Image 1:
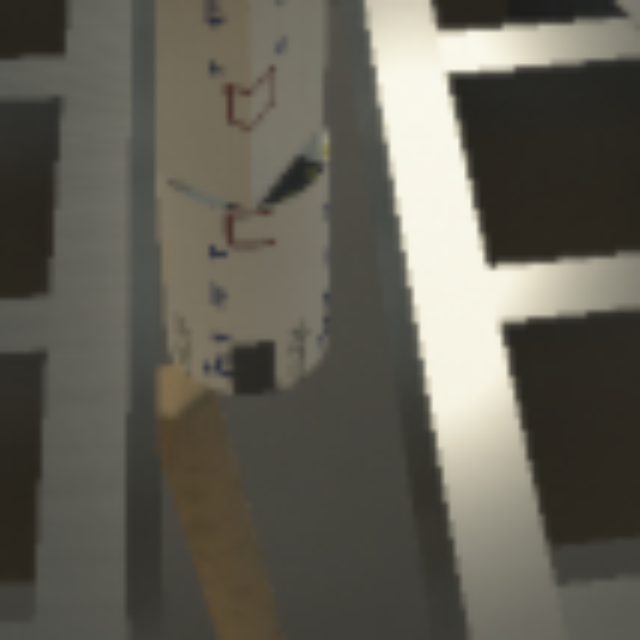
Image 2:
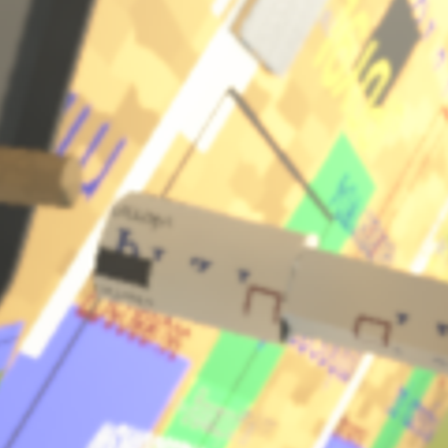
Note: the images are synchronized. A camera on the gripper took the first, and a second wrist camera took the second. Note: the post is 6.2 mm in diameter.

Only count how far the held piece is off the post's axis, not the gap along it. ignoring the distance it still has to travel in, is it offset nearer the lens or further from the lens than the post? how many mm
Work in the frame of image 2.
further from the lens, 2.1 mm

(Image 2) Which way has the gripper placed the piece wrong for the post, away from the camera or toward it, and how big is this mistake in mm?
Away from the camera, 2.1 mm.

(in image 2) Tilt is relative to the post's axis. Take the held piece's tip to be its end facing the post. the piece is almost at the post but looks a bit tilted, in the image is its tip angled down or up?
its tip is angled up.

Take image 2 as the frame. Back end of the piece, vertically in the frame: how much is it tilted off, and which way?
8°, down
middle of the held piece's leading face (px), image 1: [247, 335]
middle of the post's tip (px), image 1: [178, 389]
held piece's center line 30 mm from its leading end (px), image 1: [239, 69]
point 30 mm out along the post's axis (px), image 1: [108, 133]
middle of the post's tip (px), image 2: [72, 182]
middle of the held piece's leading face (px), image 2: [116, 243]
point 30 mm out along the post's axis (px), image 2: [329, 211]
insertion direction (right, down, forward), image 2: [-0.99, -0.11, 0.09]
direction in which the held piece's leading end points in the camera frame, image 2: [-0.97, -0.24, 0.09]
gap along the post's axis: 5.3 mm
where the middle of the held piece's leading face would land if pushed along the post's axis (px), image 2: [72, 238]
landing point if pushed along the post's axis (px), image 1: [256, 376]

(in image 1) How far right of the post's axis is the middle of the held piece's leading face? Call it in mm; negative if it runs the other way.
+6.7
